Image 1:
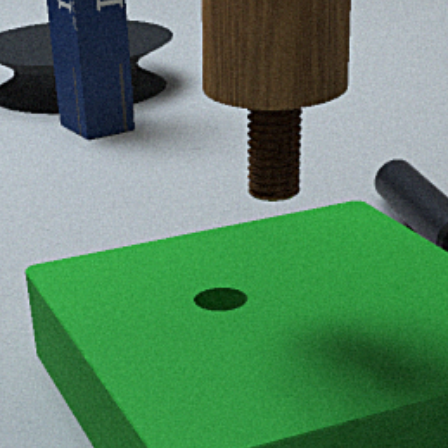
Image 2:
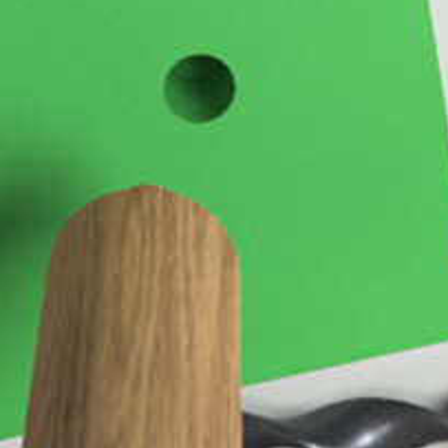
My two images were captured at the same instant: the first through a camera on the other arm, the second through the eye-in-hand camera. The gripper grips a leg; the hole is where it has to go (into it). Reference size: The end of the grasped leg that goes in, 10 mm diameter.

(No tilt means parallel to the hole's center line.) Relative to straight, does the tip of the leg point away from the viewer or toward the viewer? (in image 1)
away
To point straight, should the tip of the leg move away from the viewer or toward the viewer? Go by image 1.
toward
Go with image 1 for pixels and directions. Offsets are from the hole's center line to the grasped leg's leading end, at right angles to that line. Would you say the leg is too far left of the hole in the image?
No
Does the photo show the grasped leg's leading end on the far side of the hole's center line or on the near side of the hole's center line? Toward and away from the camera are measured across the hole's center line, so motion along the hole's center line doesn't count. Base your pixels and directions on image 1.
near side
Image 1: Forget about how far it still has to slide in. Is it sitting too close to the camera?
Yes
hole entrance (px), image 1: (220, 299)
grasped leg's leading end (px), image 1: (273, 191)
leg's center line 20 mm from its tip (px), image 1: (274, 84)
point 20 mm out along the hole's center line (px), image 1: (218, 206)
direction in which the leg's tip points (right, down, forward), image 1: [0.04, 0.81, 0.59]
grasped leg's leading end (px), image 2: (147, 213)
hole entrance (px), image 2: (199, 88)
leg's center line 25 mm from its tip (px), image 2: (142, 295)
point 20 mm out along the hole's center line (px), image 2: (205, 138)
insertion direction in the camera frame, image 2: [0.00, -0.53, 0.85]
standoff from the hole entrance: 25.1 mm
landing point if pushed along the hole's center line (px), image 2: (145, 146)
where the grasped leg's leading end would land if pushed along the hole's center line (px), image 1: (273, 311)
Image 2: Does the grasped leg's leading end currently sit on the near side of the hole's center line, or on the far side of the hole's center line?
far side
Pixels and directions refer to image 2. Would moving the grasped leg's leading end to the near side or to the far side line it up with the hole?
near side
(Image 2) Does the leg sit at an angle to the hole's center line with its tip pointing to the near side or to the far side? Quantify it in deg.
0.2 degrees to the far side
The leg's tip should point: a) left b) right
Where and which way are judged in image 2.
a
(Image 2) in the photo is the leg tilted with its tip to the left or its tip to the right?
right
